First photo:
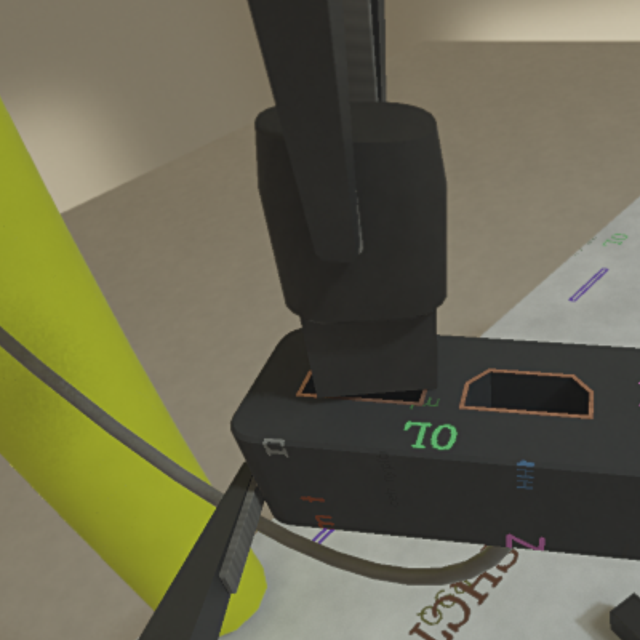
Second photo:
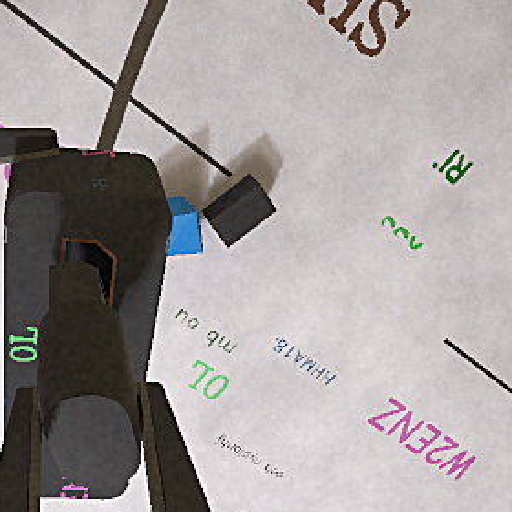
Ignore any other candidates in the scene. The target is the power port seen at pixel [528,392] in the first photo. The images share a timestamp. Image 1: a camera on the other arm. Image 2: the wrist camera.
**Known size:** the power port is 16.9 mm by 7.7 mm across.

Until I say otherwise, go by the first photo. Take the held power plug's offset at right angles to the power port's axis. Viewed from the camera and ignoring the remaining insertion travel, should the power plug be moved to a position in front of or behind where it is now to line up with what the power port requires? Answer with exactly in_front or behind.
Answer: in_front
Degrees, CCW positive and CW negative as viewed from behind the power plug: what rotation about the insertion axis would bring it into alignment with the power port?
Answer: -19°
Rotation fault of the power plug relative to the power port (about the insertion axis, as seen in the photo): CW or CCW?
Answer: CCW
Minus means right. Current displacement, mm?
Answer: 20.9 mm
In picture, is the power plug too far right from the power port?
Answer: No
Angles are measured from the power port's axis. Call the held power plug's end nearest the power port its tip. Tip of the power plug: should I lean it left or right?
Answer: Right.
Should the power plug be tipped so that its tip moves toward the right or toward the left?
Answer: Its tip should move toward the right.
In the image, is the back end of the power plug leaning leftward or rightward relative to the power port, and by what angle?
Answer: Rightward, 4°
